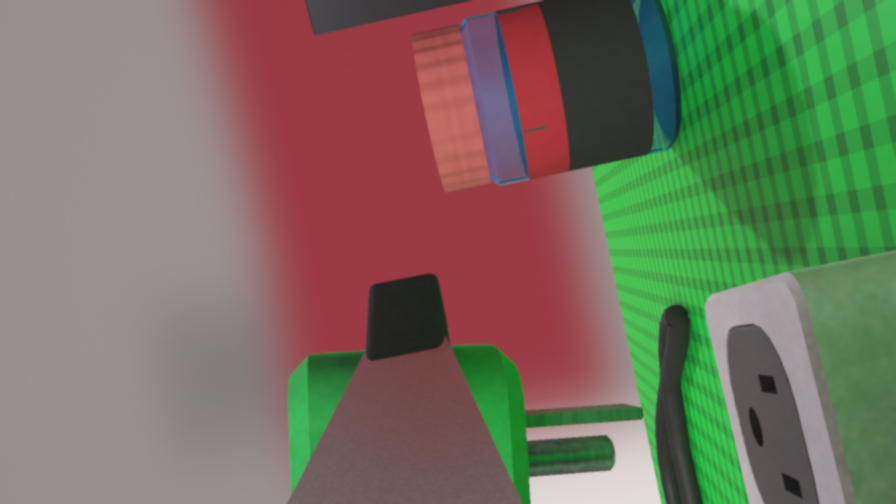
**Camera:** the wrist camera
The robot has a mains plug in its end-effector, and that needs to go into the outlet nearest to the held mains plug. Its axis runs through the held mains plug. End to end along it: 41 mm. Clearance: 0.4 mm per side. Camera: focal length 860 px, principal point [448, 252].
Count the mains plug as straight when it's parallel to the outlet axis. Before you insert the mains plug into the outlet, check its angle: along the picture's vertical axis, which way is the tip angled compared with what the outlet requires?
Down
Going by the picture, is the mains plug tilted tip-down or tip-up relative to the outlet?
tip-down
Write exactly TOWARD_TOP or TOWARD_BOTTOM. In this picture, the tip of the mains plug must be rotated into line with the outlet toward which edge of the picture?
TOWARD_TOP
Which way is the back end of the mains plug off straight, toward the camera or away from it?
Toward the camera, by 13.0°.
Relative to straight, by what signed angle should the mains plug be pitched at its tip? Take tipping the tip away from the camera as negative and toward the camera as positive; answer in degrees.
+13.0°
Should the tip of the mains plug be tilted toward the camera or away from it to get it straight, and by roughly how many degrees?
Toward the camera, 13.0°
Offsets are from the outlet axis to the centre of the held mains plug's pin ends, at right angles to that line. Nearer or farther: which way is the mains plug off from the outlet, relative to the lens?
Nearer
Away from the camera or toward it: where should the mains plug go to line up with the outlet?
Away from it
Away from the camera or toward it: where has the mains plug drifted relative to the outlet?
Toward it
